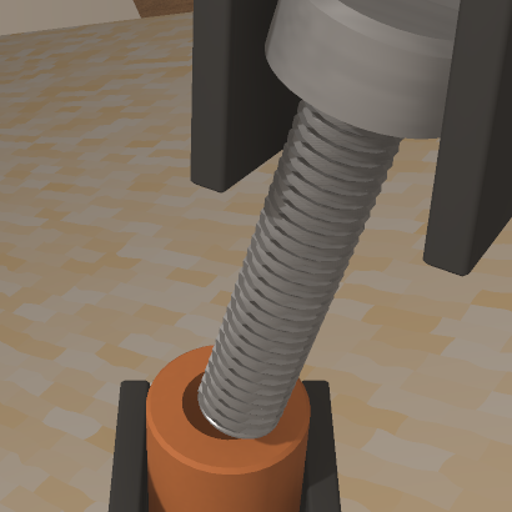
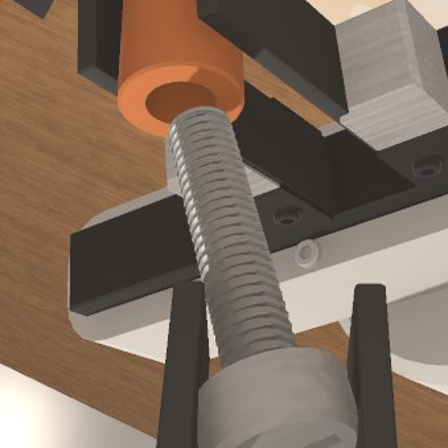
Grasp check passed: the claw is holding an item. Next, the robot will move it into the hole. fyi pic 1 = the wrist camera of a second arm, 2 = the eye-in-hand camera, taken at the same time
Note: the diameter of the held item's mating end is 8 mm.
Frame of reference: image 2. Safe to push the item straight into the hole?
Not yet. Tilt the item's rear end 11° left and 7° away from the camera, pivoting on its tip. Move the item 2.2 mm left and 1.5 mm toward the camera. Then push it straight in.

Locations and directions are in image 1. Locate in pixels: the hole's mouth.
(228, 401)

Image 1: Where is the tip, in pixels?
(238, 404)

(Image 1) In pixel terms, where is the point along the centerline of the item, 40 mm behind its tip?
(391, 19)

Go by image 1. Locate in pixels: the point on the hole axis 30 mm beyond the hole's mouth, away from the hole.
(239, 135)

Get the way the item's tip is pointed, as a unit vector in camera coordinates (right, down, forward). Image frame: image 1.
[-0.25, 0.80, 0.55]

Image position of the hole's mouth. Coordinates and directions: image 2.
(181, 103)

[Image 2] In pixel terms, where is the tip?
(199, 127)

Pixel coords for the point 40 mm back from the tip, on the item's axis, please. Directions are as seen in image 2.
(280, 434)

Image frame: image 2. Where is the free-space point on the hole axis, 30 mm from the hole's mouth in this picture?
(179, 336)

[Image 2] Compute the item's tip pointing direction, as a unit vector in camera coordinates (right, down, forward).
[-0.25, -0.66, 0.71]

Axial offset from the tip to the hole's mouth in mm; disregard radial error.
2.5 mm

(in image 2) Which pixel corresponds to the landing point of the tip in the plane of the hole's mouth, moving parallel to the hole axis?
(199, 111)

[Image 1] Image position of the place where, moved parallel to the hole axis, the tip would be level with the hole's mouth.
(237, 423)
